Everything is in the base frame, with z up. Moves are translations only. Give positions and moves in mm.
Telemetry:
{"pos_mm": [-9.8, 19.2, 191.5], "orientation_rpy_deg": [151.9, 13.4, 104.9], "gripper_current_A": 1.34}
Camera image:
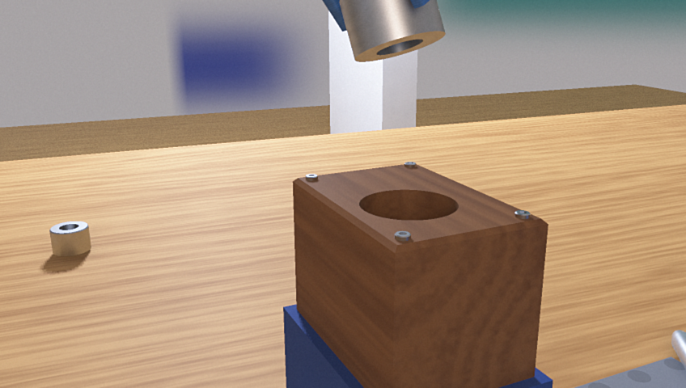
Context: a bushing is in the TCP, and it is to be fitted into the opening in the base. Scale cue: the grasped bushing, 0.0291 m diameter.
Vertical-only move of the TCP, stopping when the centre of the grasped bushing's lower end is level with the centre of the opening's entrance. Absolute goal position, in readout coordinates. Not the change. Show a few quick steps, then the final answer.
Now at [-9.8, 19.2, 191.5]
Move by [0.0, 0.0, -49.7]
x: -9.8 + 0.0 = -9.8
y: 19.2 + 0.0 = 19.2
z: 191.5 - 49.7 = 141.8
=> [-9.8, 19.2, 141.8]
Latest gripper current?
1.34 A
